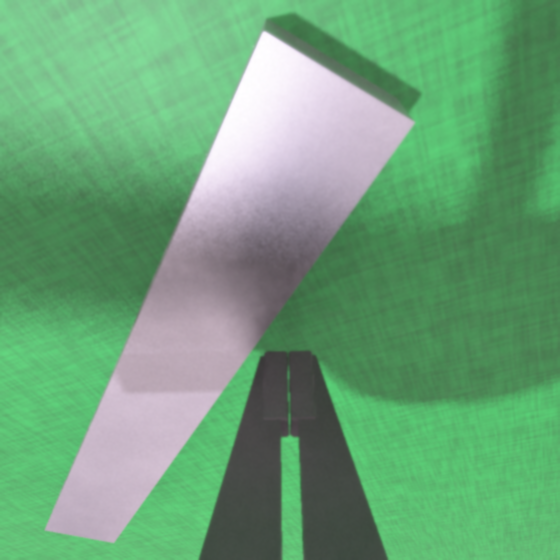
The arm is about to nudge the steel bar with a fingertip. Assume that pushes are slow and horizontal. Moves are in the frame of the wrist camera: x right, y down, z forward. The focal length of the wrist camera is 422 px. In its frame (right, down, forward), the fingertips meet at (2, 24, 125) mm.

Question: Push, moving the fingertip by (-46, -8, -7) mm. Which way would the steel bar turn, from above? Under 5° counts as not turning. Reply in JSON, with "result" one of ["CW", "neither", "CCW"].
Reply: {"result": "CCW"}

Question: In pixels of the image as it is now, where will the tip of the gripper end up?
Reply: (124, 333)

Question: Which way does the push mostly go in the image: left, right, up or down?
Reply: left

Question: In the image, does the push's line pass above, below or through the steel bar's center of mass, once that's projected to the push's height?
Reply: Above it

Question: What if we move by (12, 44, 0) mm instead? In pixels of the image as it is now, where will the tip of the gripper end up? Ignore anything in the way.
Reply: (327, 508)
